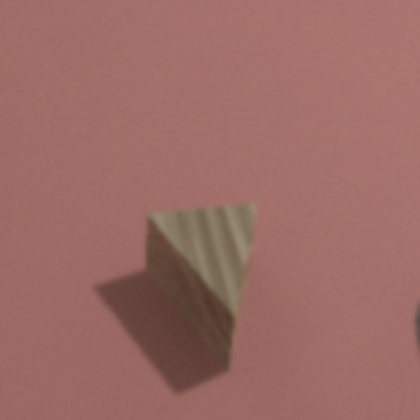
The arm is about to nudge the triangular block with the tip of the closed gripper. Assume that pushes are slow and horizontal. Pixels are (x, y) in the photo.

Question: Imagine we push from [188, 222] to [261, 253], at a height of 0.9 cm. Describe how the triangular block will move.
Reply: It slides, and turns clockwise by about 25° (seen from above).
